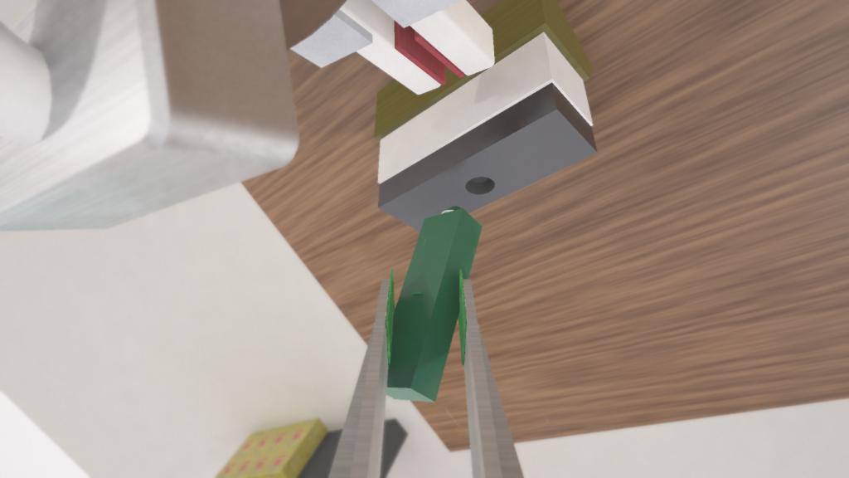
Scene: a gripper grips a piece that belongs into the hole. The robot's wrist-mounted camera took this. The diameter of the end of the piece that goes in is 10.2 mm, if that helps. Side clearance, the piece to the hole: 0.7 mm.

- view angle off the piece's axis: 57°
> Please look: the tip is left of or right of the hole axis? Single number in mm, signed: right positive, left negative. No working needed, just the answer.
-9.5
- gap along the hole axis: 11.6 mm
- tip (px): [456, 209]
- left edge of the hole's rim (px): [465, 186]
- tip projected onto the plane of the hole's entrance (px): [455, 185]
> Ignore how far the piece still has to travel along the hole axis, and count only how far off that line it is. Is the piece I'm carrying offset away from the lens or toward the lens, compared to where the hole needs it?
It's offset toward the lens.
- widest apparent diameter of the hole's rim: 30 px
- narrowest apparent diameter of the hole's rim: 18 px
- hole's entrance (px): [480, 185]
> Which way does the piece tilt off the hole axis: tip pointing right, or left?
right
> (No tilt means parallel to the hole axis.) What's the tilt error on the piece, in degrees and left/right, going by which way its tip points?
15° right
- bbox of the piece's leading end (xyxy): [450, 205, 462, 213]
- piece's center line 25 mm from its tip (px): [440, 265]
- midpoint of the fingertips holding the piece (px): [426, 290]
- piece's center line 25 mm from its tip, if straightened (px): [458, 267]
